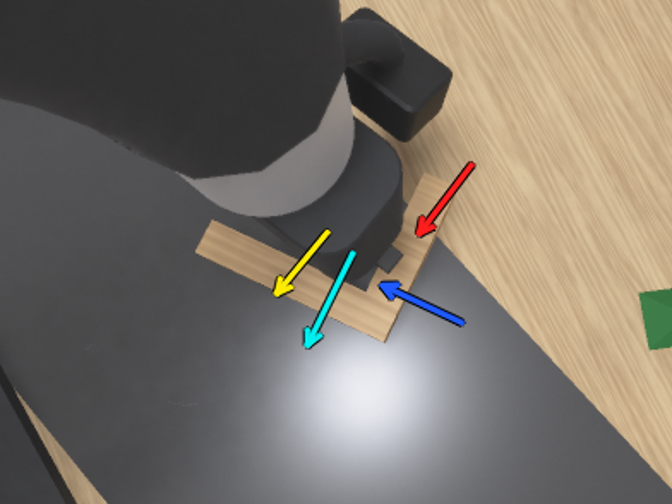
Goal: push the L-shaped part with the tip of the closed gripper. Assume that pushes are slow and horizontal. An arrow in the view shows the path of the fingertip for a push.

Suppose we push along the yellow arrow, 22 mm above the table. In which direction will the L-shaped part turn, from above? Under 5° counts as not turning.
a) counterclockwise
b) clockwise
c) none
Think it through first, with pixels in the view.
The push goes from [327, 232] to [277, 293].
In the view, it goes mostly down.
The center of mass is at [345, 267].
The push's line passes left of the center of mass.
Pushing down, left of the center of mass, turns it counterclockwise.
Answer: a
